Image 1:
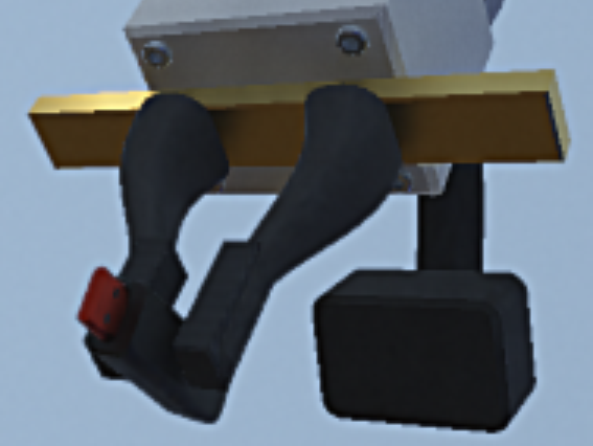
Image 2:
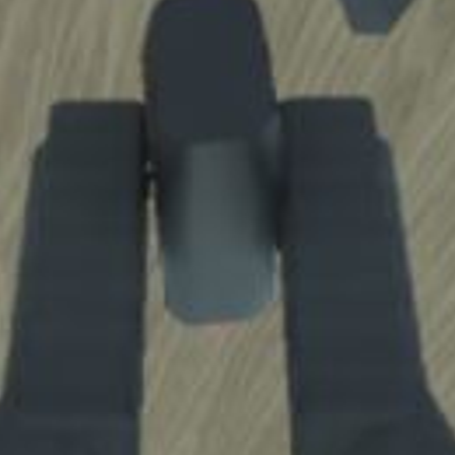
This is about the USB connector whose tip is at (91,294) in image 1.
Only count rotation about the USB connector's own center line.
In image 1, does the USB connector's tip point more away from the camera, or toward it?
Toward

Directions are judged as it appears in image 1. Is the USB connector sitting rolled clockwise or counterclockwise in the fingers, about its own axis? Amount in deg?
6° clockwise
